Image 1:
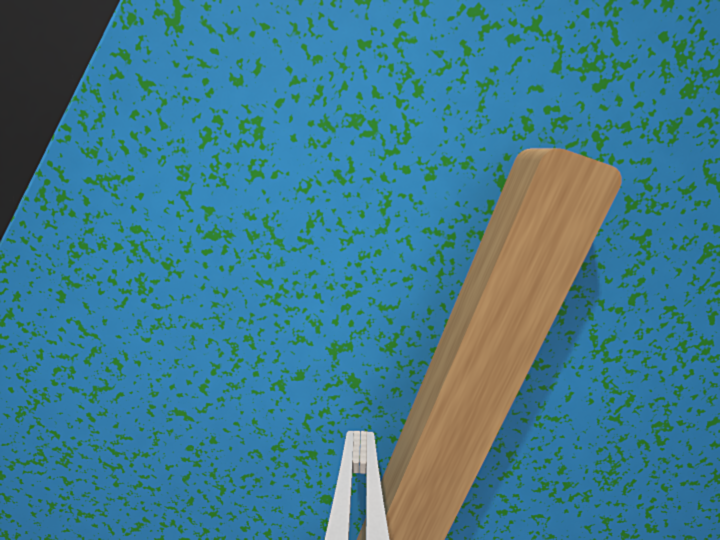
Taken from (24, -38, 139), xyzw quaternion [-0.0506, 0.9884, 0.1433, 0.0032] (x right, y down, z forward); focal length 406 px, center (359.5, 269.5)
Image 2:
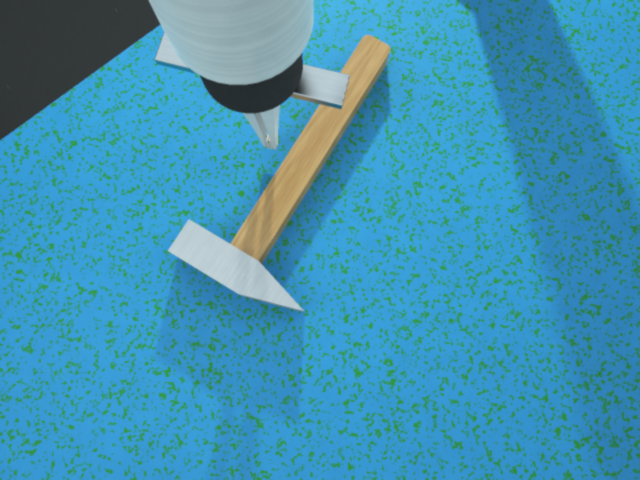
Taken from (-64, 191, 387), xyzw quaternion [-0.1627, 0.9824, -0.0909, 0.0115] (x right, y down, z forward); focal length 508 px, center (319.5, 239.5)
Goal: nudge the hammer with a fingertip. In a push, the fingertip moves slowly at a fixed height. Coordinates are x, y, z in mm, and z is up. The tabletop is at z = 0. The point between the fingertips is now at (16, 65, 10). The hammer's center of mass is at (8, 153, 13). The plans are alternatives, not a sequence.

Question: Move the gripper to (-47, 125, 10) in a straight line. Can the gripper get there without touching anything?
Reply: No.

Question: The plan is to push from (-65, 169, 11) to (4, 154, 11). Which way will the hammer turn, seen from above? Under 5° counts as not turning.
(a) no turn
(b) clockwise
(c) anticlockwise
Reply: a

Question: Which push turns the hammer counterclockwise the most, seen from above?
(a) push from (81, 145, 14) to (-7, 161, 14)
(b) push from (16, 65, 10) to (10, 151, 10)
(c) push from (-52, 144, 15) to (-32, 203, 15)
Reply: (a)
